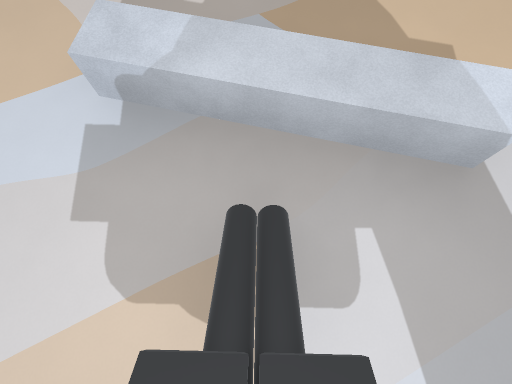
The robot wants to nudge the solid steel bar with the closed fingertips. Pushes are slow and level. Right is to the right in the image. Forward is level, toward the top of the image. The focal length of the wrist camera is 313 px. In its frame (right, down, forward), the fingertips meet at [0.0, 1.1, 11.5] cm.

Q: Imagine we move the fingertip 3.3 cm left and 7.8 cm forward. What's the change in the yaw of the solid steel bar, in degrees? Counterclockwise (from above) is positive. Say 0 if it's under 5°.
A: -17
